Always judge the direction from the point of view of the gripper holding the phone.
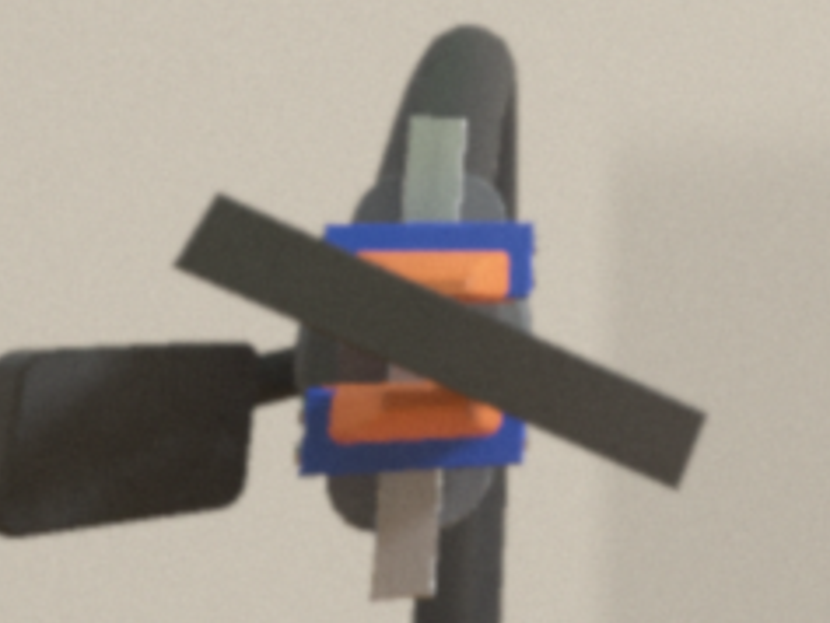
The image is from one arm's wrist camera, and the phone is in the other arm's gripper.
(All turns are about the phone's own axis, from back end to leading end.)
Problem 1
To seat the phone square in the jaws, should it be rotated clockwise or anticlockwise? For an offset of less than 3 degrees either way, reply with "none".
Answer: Clockwise
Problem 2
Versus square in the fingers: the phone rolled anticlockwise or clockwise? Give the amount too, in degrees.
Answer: 24 degrees anticlockwise
